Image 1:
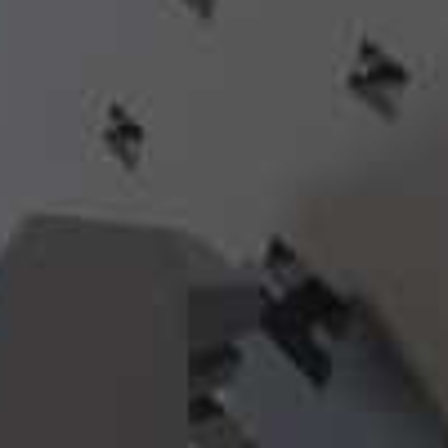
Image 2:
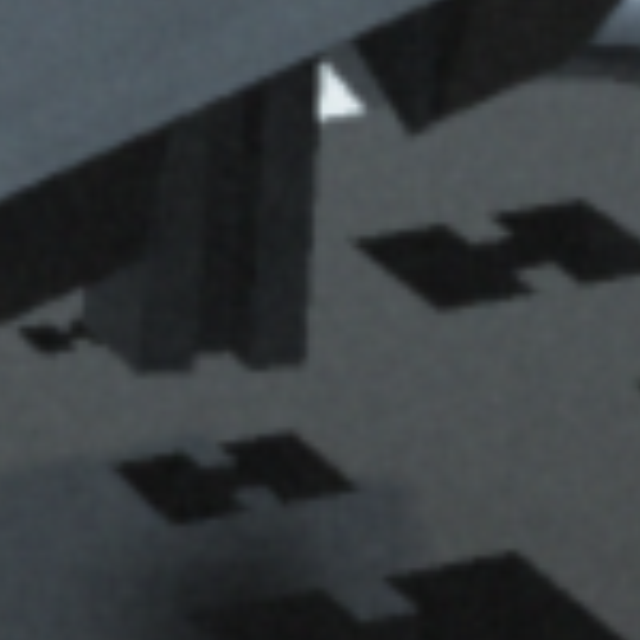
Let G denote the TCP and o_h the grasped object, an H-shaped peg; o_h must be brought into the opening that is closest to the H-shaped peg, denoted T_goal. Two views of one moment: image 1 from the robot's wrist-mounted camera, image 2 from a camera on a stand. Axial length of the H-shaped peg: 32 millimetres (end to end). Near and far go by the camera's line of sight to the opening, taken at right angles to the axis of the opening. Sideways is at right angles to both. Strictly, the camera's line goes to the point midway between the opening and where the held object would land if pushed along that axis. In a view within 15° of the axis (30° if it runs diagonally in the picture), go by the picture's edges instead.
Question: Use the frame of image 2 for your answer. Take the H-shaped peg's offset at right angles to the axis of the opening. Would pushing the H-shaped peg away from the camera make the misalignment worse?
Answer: Yes
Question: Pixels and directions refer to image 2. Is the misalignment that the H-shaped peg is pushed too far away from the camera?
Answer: Yes
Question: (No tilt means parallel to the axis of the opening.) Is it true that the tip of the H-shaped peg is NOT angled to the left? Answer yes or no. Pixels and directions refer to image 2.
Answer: no
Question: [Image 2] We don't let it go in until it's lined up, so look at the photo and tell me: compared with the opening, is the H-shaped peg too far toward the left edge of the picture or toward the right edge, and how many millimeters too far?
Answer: Toward the left edge, 1.3 mm
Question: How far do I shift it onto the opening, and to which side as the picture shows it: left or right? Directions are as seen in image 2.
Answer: 1.3 mm to the right
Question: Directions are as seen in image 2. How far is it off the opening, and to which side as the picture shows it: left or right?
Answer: 1.3 mm to the left
